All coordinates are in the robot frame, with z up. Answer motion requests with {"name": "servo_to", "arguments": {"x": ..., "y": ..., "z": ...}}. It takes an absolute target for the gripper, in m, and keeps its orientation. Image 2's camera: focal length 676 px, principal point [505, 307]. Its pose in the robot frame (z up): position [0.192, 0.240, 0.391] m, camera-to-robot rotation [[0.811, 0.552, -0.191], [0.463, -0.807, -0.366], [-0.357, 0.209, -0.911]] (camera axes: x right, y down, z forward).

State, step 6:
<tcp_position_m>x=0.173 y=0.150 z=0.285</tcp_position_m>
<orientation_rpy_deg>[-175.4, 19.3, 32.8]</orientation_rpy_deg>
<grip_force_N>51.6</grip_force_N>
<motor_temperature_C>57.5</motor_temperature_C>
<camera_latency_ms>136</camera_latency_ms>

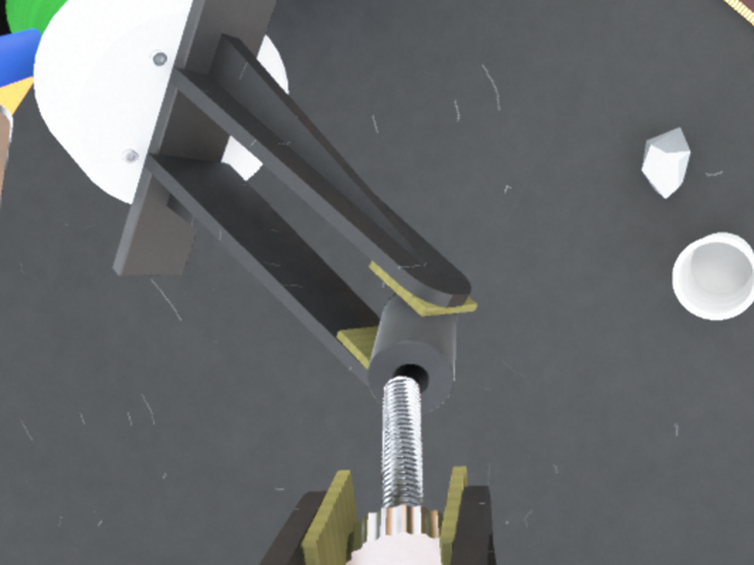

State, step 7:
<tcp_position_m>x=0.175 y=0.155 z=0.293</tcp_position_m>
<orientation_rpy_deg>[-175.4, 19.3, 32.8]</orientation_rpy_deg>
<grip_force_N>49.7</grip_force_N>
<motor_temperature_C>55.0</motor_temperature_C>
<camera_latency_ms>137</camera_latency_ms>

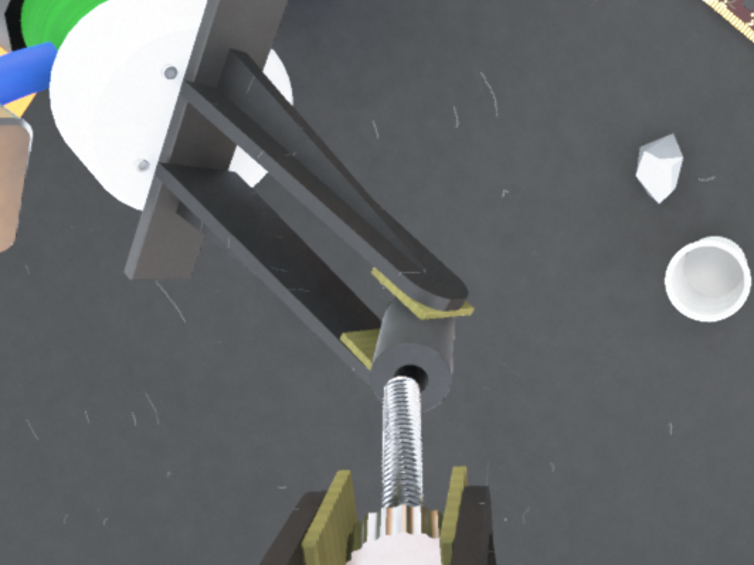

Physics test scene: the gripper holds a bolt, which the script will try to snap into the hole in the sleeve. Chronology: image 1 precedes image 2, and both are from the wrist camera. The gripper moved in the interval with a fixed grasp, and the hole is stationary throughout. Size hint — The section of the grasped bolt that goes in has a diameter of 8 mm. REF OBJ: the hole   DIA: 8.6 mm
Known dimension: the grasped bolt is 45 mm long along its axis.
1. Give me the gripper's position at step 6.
x=0.173 y=0.150 z=0.285
